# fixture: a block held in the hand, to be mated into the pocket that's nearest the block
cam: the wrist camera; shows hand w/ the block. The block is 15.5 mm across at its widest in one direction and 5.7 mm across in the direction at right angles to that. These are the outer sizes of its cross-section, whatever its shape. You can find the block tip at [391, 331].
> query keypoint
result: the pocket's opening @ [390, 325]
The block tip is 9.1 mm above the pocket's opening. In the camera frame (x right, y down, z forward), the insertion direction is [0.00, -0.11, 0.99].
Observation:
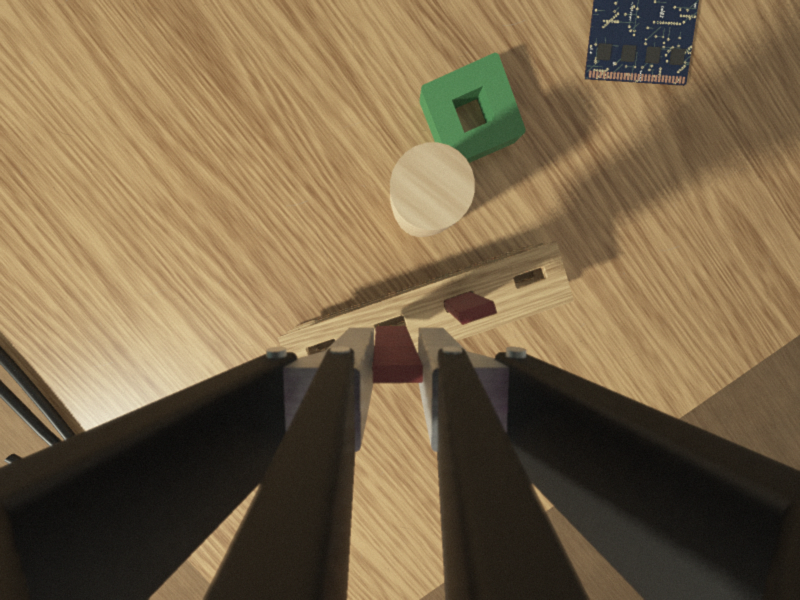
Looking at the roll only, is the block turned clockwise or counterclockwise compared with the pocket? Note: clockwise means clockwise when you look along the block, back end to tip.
clockwise
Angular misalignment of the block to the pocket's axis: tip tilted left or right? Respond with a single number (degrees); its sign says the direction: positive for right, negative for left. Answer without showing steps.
-3
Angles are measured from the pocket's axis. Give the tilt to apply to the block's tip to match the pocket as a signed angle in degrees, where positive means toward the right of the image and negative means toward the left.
+3°
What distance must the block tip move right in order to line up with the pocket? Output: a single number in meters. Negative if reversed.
-0.0005
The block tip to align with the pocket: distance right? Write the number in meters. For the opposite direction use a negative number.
-0.0005
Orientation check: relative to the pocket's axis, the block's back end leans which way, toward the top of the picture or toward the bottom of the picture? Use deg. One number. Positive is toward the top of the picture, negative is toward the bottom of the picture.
+1
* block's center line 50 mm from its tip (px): [395, 359]
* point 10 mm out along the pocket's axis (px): [390, 329]
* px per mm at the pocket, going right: 1.9
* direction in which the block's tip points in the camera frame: [-0.05, -0.10, 0.99]
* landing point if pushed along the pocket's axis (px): [391, 327]
